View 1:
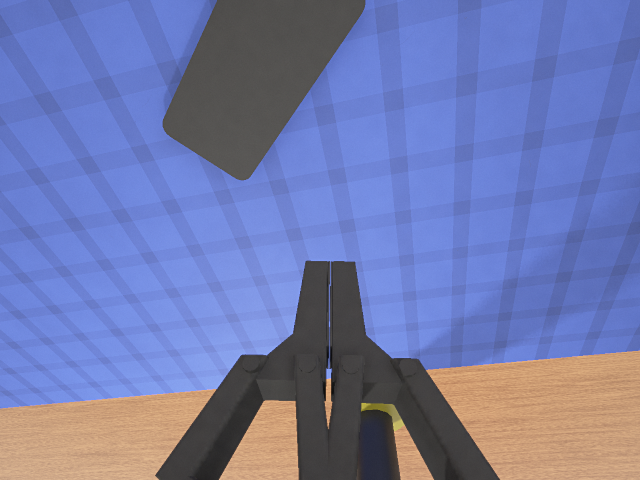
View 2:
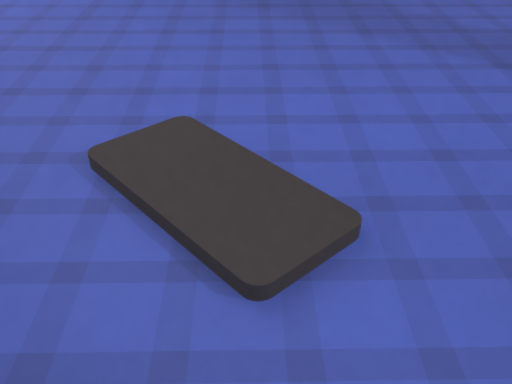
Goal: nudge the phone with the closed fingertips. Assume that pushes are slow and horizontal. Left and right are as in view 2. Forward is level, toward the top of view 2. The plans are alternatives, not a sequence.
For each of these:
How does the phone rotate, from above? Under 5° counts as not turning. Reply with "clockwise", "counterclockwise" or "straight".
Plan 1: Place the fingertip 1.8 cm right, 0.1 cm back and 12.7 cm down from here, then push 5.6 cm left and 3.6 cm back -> clockwise
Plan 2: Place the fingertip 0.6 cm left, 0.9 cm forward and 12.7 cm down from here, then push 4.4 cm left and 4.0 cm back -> straight
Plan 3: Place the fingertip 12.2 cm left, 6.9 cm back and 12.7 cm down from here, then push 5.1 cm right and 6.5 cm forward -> clockwise
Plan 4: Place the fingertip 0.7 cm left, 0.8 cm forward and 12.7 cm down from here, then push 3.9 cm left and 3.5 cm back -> straight
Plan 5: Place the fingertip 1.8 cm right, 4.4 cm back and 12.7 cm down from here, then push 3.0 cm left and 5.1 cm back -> clockwise
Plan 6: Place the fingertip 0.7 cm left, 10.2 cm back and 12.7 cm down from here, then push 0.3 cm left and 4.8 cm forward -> counterclockwise
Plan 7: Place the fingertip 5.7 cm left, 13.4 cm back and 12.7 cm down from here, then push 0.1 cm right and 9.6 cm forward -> counterclockwise
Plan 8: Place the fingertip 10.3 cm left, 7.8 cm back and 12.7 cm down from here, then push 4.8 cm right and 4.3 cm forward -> straight
